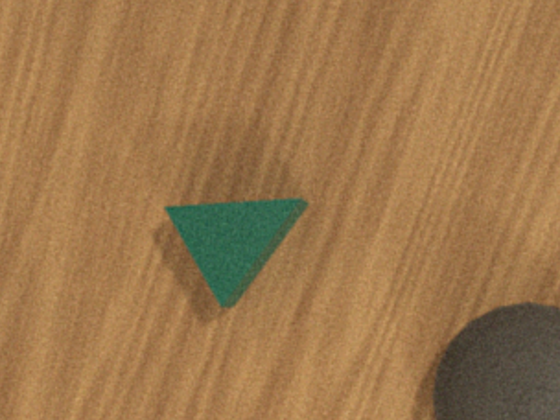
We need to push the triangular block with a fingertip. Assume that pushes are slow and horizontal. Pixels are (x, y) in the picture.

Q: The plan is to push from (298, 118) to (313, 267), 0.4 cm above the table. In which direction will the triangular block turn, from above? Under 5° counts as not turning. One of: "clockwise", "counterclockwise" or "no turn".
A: clockwise
